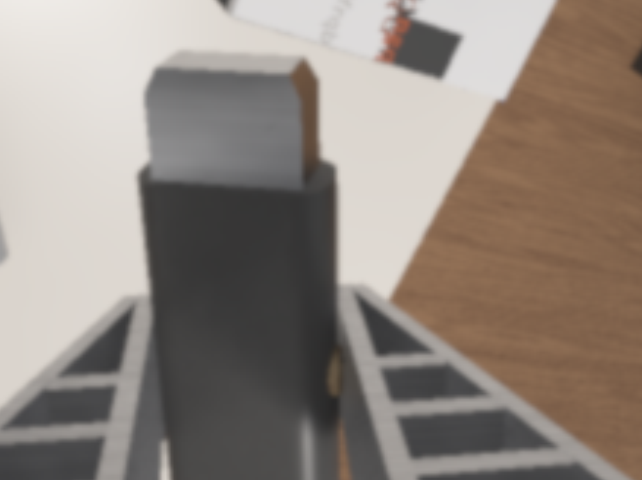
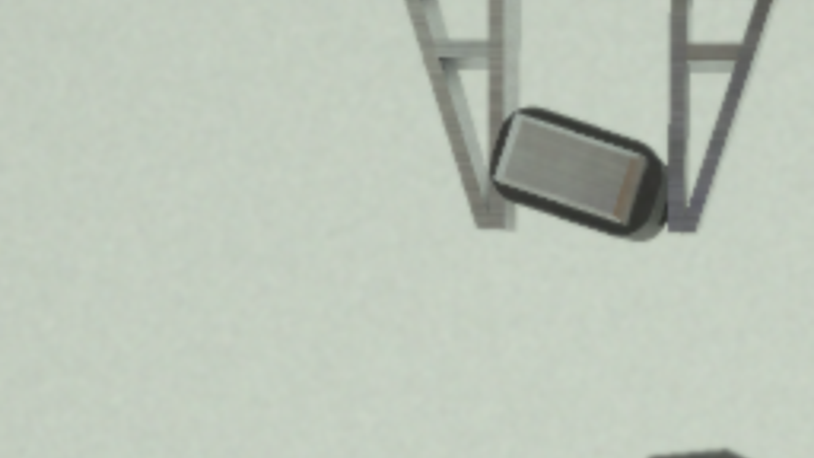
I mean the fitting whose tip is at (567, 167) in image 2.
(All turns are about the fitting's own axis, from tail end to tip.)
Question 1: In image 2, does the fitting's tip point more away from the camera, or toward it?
toward
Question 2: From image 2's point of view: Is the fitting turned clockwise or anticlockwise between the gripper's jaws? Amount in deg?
clockwise, 17.7 degrees
